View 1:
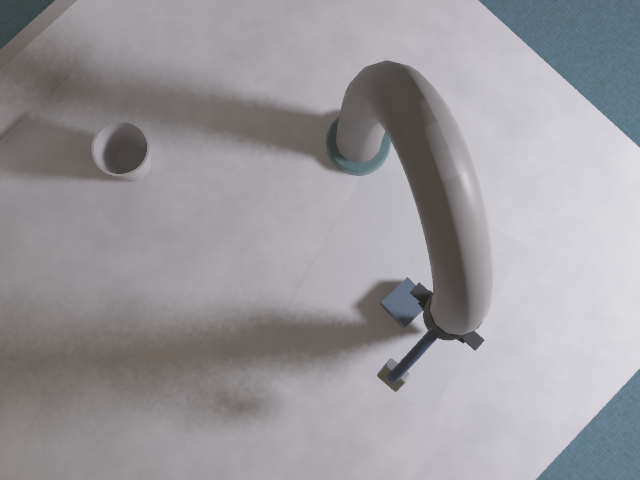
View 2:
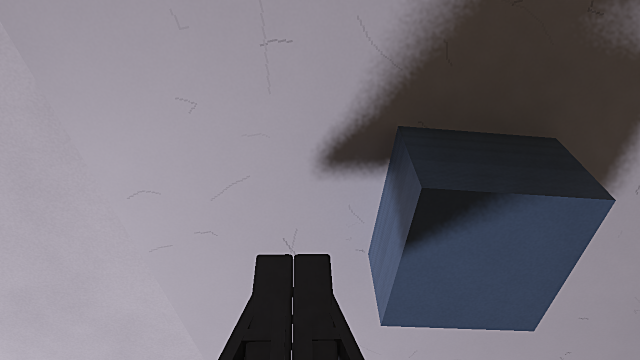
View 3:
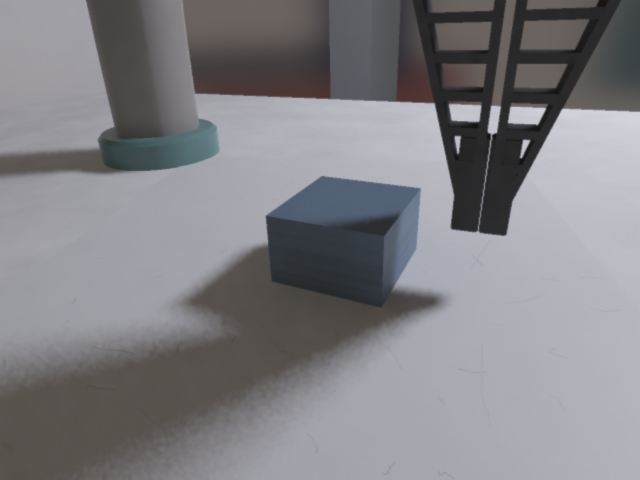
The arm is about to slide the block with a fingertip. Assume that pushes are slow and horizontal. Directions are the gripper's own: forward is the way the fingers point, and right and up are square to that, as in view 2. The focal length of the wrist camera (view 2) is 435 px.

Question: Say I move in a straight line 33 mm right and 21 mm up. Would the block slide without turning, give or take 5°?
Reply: No

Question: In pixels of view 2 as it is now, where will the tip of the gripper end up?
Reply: (423, 203)

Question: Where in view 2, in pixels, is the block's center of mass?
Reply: (468, 232)

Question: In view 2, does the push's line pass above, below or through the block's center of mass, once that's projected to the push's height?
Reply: Above it

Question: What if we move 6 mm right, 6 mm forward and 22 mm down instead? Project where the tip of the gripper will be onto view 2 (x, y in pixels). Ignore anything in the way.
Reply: (313, 299)

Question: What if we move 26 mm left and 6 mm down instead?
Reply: (201, 280)
